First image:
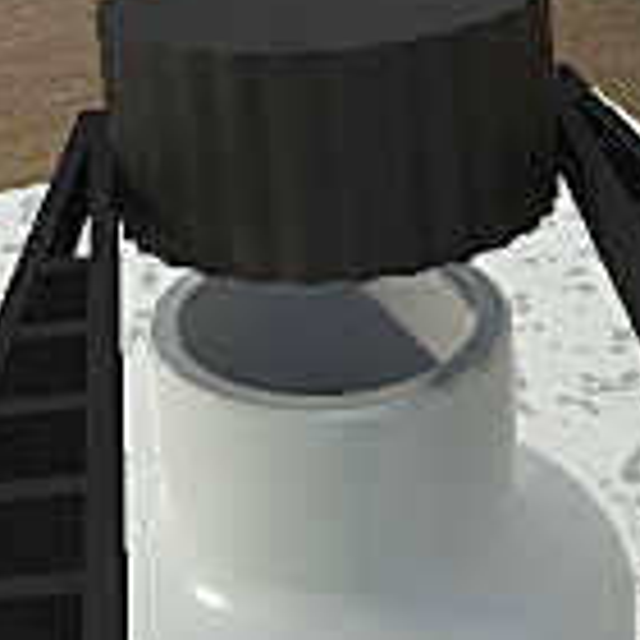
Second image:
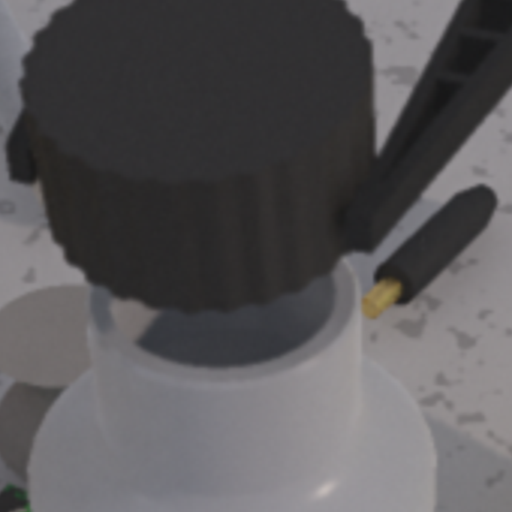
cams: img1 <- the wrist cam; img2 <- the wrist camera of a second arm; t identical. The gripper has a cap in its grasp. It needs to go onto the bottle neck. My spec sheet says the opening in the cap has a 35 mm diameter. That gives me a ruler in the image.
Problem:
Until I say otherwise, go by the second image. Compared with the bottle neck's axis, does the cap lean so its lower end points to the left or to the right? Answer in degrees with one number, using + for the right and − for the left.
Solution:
2.6
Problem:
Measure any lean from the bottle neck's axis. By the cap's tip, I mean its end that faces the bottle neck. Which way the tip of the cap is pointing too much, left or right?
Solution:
It points too much to the right.
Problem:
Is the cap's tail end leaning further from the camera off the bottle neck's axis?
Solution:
no
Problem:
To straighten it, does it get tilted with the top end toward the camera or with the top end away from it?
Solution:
Top away
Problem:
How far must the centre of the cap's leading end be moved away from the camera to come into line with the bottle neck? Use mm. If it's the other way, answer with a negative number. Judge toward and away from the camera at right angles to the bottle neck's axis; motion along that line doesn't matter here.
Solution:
-3
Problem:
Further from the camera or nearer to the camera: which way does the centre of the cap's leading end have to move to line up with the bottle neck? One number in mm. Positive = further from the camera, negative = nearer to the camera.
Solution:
-3
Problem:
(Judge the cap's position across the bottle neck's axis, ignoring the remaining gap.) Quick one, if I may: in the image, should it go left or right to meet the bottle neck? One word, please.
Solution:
right
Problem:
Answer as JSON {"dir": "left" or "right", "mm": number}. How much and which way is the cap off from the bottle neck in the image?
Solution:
{"dir": "left", "mm": 1}
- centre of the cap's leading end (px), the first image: x=335, y=198
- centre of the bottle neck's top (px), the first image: x=324, y=314
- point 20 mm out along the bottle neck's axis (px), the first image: x=309, y=118
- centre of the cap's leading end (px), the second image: x=212, y=195
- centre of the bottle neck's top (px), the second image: x=223, y=293
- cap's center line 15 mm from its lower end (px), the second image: x=200, y=95
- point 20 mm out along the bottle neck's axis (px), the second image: x=215, y=159
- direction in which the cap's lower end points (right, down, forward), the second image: [0.03, 0.62, 0.78]
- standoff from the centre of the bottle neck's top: 13 mm
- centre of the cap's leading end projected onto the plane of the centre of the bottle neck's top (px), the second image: x=217, y=280
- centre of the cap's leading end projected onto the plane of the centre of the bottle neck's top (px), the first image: x=345, y=324
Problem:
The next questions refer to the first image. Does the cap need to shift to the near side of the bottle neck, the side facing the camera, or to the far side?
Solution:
far
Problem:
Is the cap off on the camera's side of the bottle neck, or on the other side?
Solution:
the camera's side
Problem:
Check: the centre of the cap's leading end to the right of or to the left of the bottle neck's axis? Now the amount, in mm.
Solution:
right, 2 mm
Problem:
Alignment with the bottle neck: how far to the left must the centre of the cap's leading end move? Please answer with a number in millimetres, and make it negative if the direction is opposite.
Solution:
2
